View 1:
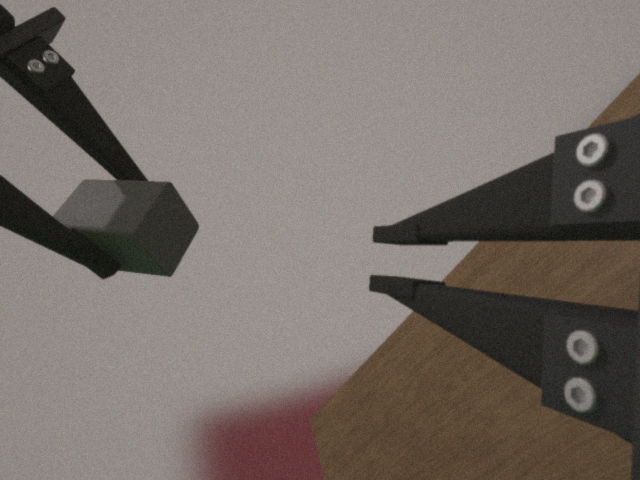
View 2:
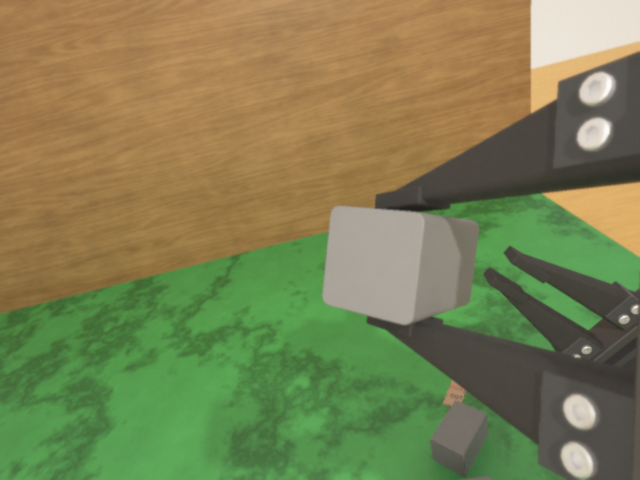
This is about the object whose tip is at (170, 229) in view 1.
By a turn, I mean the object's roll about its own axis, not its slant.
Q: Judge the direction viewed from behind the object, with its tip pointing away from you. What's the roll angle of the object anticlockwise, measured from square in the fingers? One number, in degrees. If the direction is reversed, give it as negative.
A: -5

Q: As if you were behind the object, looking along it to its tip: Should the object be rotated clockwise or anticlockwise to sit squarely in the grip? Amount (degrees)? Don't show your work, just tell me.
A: 5° anticlockwise

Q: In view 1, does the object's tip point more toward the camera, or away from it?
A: Toward
